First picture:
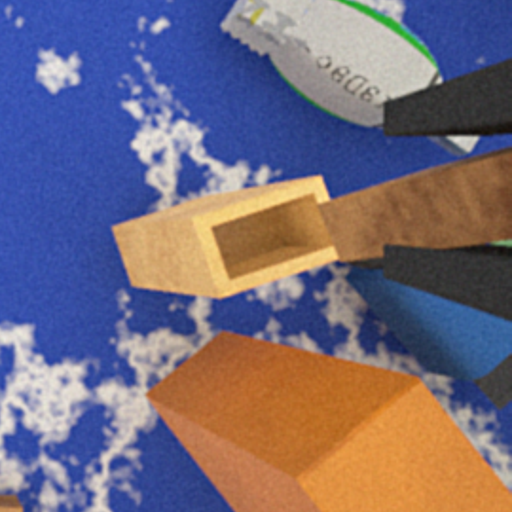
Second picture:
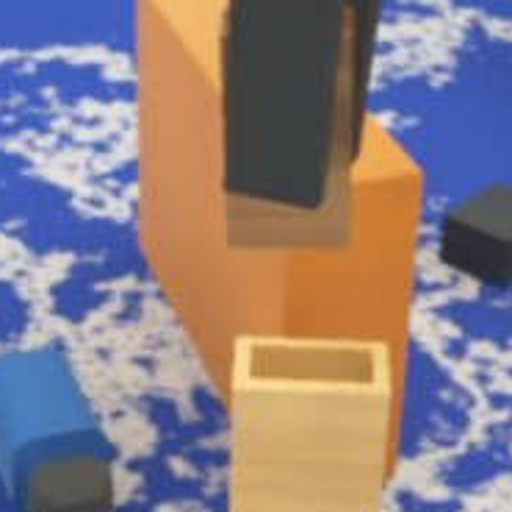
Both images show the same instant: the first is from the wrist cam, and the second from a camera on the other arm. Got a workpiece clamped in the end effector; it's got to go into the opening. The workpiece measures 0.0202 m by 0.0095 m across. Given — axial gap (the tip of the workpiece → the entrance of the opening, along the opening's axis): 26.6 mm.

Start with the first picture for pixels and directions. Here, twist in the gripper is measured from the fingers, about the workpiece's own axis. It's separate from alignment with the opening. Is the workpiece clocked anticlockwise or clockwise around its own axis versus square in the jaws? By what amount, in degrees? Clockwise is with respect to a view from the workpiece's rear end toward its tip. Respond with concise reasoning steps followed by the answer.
Across its tip, its midline runs from (373, 186) to (397, 243)
Square in the fingers, that would run from (381, 184) to (389, 244)
So it's rolled about 17° anticlockwise
So: Anticlockwise, 17°
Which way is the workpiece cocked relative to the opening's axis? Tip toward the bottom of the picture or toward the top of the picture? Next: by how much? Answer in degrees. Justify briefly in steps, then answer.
Tip at (385, 214)
20 mm back along its center line: (489, 192)
If it were straight, that would be at (487, 206)
The difference has a component of 14.2 px toward the top of the picture
At about 7.65 px/mm, that's 14.2 / 7.65 = 1.9 mm
Its rear end leans asin(1.9 / 20) = 5° that way, so its tip points toward the bottom of the picture
So: Down, 5°
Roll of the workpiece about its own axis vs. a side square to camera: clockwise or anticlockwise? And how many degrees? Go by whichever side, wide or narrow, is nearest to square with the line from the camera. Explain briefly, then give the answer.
Across its tip, its midline runs from (373, 186) to (397, 243)
Square to the camera, that would run from (376, 185) to (394, 243)
So it's rolled about 6° anticlockwise
So: Anticlockwise, 6°
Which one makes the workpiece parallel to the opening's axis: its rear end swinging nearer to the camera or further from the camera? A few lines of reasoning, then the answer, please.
If it were straight, the workpiece would be seen about 34° from end-on
It's seen about 36° from end-on
Its rear end leans 36 - 34 = 2° further from the camera, so its tip points nearer to the camera
So: Nearer
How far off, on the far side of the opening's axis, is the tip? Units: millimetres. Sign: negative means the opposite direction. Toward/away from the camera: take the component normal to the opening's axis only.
4.5
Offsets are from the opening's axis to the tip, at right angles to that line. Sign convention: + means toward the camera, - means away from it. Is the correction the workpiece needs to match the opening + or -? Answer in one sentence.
The correction is +.
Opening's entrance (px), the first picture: (271, 236)
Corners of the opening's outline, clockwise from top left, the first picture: (210, 226), (313, 192), (333, 246), (229, 280)
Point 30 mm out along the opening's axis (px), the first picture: (373, 232)
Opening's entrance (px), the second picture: (311, 363)
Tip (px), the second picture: (289, 233)
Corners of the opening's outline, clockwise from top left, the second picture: (250, 344), (372, 349), (374, 383), (249, 378)
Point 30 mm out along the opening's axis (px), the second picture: (320, 212)
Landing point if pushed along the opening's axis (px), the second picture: (283, 367)
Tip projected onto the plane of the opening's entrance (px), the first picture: (293, 221)
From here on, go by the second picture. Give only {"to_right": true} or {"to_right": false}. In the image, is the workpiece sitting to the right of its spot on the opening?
{"to_right": false}
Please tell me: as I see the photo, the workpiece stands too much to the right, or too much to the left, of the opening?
Too much to the left
